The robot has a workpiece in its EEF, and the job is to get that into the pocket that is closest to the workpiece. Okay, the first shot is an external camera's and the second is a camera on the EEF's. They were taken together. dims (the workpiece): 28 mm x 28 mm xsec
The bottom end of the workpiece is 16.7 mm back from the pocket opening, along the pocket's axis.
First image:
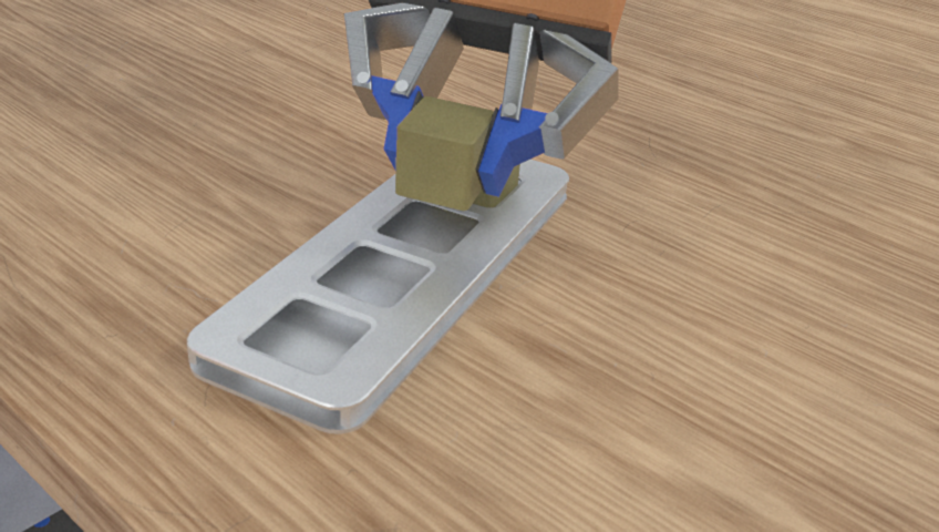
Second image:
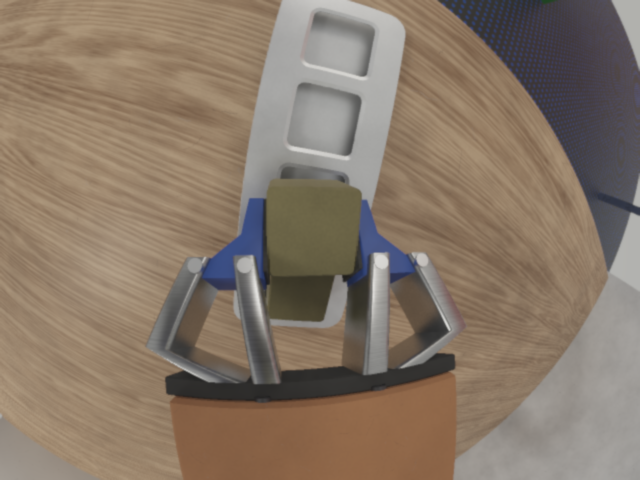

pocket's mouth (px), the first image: (429, 223)
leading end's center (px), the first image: (443, 185)
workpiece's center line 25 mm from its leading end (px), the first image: (447, 124)
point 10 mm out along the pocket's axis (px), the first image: (430, 200)
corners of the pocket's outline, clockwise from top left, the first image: (373, 229), (413, 196), (482, 217), (446, 253)
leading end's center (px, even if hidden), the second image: (304, 214)
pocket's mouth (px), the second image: (309, 203)
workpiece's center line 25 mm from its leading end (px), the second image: (313, 232)
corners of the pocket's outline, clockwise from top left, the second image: (282, 165), (347, 176), (334, 237), (272, 229)
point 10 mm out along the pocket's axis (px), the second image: (312, 208)
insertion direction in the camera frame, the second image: [-0.17, -0.36, 0.92]
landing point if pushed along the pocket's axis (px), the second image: (300, 204)
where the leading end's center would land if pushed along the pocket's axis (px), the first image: (440, 225)
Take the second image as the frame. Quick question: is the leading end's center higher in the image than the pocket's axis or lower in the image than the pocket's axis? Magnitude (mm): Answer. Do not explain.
lower, 0.5 mm
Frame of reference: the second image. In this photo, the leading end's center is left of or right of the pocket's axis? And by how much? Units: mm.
left, 4.4 mm
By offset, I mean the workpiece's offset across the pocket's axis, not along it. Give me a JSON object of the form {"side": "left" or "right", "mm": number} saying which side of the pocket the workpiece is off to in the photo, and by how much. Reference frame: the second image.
{"side": "left", "mm": 4.4}
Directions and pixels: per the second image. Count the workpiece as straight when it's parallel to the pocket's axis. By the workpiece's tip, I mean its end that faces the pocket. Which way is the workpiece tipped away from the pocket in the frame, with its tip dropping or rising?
dropping
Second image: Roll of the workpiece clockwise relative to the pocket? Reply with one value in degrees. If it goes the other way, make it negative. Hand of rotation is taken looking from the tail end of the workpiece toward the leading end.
-8
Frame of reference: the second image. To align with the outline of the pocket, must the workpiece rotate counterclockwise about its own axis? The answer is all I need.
no
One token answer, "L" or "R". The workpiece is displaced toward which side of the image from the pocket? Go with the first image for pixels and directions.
R
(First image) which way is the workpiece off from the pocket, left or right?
right
